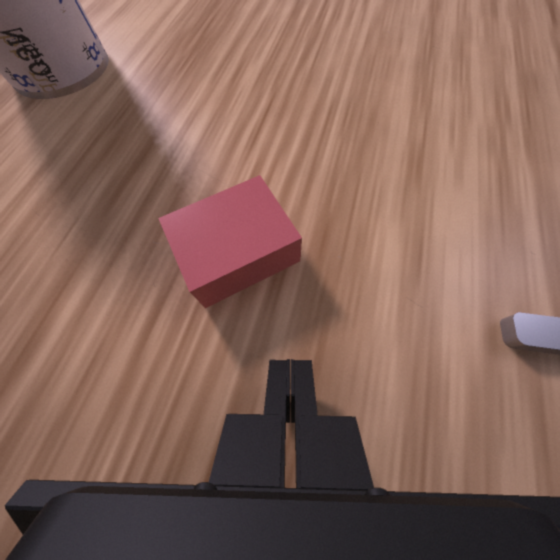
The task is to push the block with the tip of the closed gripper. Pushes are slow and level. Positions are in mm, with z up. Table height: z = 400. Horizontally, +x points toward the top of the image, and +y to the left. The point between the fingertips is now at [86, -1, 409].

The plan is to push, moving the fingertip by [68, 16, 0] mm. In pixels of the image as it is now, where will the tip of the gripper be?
[256, 230]

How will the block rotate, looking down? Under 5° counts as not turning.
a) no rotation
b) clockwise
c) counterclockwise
c
